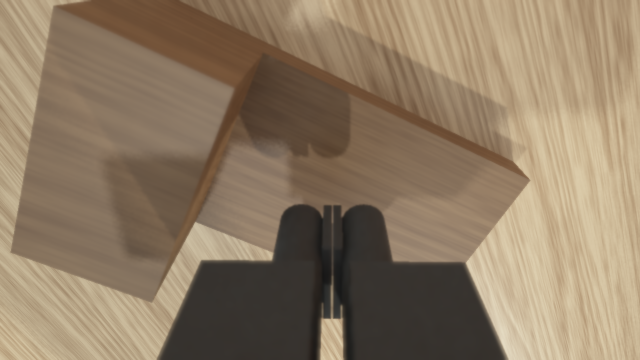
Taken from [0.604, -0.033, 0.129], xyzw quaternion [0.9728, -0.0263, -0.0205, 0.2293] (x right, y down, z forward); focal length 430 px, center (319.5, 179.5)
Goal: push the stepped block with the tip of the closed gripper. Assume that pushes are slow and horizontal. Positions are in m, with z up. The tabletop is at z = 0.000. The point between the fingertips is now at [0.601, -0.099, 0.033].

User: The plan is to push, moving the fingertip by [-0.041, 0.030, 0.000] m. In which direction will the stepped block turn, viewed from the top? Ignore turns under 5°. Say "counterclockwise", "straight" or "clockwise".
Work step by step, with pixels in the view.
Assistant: The push goes from [332, 238] to [158, 142].
In the view, it goes mostly left.
The center of mass is at [247, 161]. Projected to the push's height, it's at [236, 185].
The push's line passes through the center of mass.
Pushing left, through the center of mass, slides it with almost no turn.
Answer: straight
